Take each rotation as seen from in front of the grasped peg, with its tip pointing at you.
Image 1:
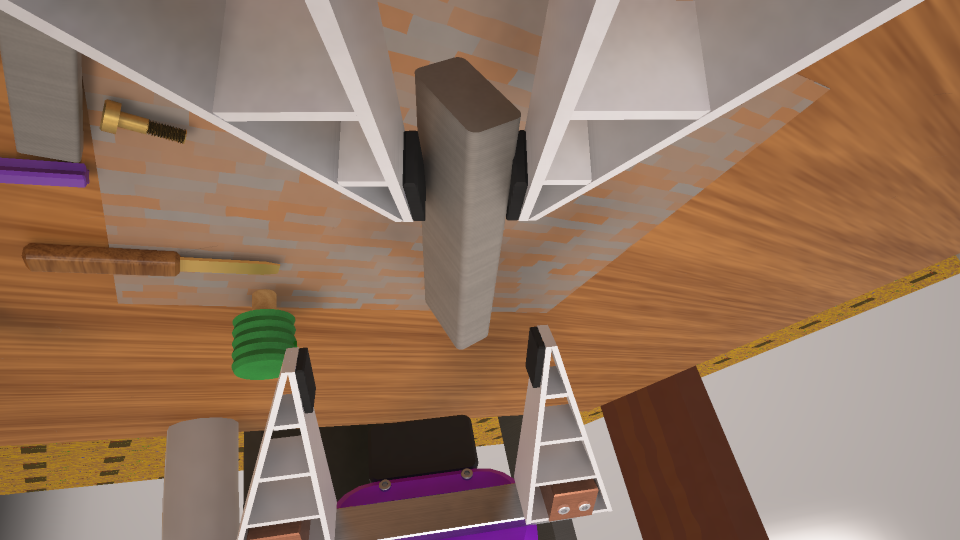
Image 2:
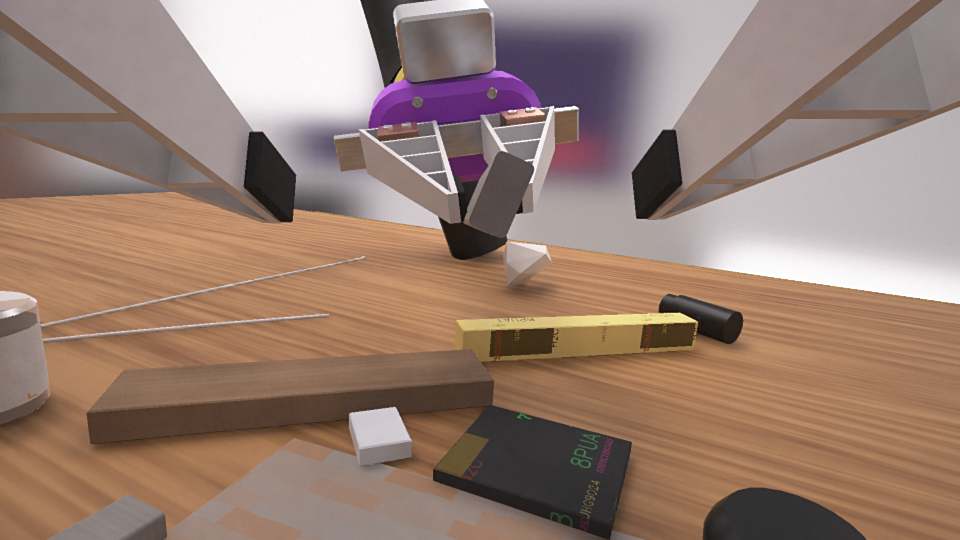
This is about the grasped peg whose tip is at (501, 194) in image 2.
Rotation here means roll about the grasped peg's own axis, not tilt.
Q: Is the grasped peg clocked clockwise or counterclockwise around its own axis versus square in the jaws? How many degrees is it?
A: clockwise, 31°
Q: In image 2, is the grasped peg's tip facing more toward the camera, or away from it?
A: toward
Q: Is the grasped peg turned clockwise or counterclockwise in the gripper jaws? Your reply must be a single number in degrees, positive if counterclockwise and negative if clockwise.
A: -31
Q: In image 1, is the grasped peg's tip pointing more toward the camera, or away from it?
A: away
